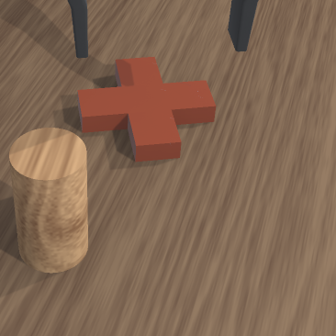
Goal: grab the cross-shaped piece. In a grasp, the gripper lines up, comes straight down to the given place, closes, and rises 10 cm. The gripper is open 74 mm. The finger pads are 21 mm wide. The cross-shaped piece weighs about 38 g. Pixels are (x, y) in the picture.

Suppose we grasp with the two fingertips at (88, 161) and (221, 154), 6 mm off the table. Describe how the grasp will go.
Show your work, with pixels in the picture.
Way in: clear.
The fingers overlap it by 6 mm from their tips.
Width at the pads: 24 mm
Once gripped, the pads press on it head-on.
Weight: about 38 g
Center of mass: (145, 105), 39 mm horizontally from the middle of where it's gripped
The pads can hold that.
Answer: It's held firmly, and lifts cleanly.
